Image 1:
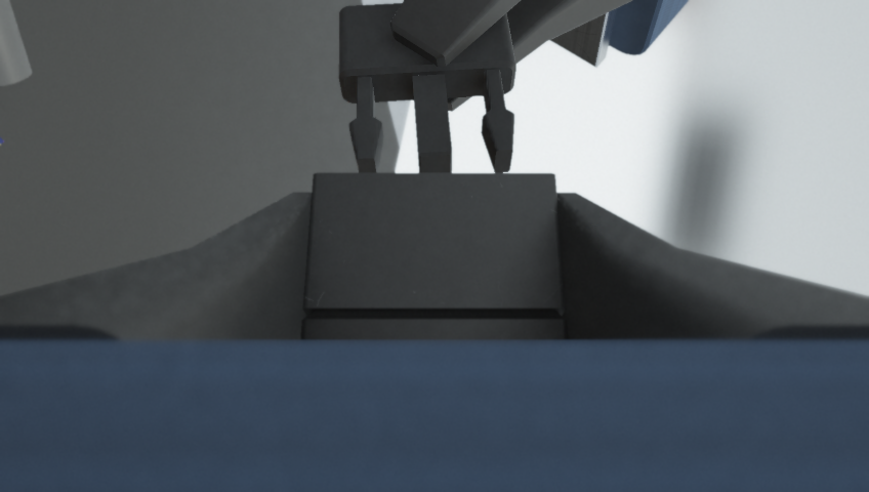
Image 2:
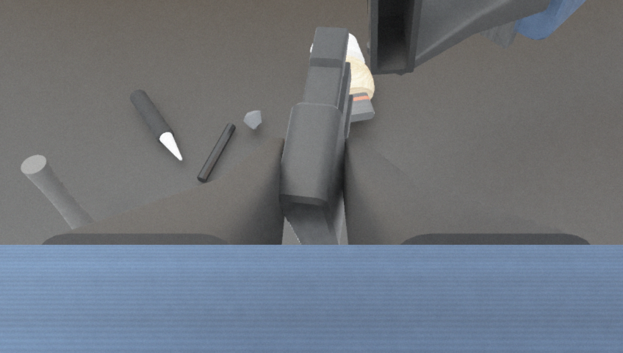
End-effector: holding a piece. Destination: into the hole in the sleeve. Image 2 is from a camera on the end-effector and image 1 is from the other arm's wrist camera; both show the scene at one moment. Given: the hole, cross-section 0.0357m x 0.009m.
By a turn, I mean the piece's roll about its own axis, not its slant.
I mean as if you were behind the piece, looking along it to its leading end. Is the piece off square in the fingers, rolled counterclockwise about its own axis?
Yes

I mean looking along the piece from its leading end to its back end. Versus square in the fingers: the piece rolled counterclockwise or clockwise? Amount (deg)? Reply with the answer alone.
6° clockwise
